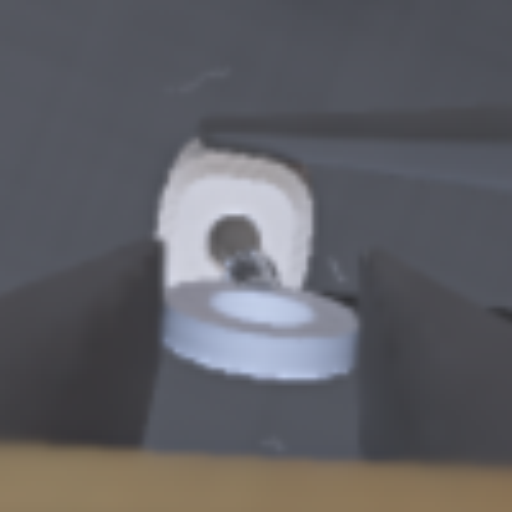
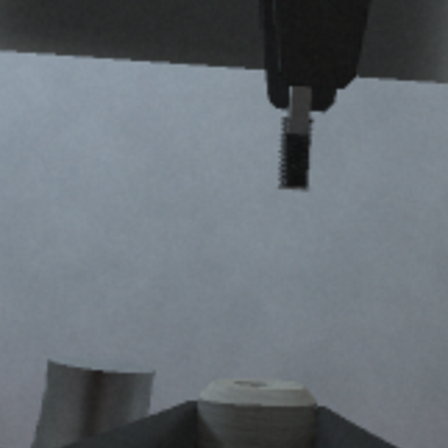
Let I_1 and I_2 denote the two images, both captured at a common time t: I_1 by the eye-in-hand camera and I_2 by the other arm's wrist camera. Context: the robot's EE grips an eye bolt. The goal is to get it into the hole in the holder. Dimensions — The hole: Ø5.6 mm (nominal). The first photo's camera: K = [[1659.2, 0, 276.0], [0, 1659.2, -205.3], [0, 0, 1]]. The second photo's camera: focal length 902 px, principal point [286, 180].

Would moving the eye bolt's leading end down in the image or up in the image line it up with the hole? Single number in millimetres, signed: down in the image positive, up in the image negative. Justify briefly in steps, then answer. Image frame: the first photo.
Tip at [249, 276], hole at [234, 242]
Gap along the axis ≈ 27.8 mm
Pushed straight in, it lands at [258, 208]
Its miss has a component of 34.2 px up in the image
Scale that way ≈ 9.66 px/mm
Offset = 34.2 / 9.66 = 3.5 mm
Answer: 3.5
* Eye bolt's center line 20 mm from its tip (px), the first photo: [262, 344]
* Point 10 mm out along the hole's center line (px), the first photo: [229, 266]
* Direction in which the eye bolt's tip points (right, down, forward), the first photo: [-0.07, 0.03, 1.00]
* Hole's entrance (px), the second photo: [256, 383]
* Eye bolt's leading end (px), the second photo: [293, 189]
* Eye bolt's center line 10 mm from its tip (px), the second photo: [298, 120]
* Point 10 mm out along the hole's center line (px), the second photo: [260, 312]
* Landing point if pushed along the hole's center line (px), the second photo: [283, 386]
